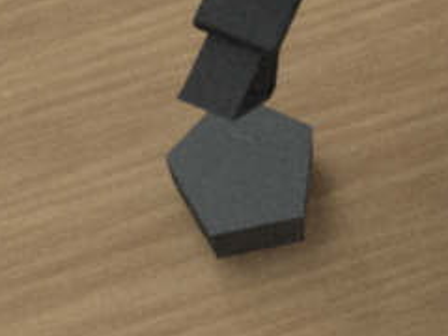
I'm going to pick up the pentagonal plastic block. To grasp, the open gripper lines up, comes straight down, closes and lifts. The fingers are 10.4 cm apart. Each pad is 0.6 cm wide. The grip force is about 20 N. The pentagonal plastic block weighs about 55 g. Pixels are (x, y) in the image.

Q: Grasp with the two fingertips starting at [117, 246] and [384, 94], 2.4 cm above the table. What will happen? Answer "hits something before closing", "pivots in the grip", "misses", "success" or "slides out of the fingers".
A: success
